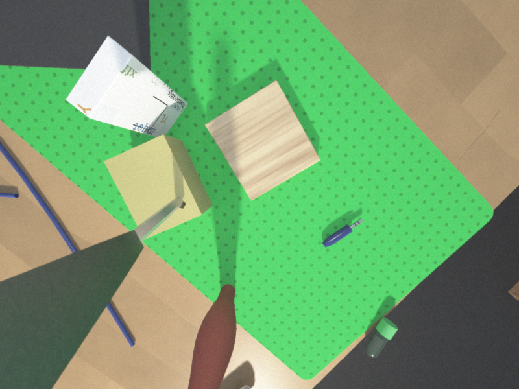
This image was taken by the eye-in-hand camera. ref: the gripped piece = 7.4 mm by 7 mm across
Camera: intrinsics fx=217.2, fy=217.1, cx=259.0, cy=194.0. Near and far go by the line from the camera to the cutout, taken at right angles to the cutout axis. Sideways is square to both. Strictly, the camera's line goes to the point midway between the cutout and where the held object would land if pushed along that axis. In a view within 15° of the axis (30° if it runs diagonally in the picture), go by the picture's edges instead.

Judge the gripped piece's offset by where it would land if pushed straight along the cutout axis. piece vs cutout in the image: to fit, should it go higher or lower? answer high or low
low
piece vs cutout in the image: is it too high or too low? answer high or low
high
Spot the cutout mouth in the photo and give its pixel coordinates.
(180, 204)
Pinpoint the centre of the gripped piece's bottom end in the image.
(178, 201)
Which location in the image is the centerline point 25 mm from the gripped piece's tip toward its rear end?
(166, 211)
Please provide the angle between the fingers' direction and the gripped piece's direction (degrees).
5 degrees
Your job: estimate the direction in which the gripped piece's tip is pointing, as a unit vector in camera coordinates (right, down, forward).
[-0.04, -0.23, 0.97]
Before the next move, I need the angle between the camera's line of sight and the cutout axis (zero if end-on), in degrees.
22 degrees
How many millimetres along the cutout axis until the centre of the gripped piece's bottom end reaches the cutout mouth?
2.1 mm
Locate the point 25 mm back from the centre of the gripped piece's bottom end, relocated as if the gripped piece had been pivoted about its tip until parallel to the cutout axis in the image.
(164, 207)
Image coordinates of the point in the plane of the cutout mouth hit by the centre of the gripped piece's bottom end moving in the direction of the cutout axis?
(179, 201)
